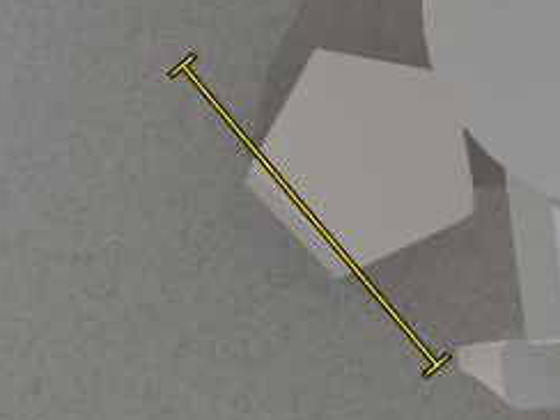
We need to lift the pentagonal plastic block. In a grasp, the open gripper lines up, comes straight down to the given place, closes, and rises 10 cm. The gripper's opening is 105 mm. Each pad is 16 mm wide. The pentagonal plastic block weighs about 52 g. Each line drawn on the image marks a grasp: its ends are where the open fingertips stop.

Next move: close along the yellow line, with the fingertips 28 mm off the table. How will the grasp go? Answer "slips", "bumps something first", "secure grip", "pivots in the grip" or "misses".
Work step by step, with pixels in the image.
Open fingertips: [182, 65] and [436, 365]
Way in: clear.
Between the pads: nothing. They close 6 mm short of it.
Answer: misses
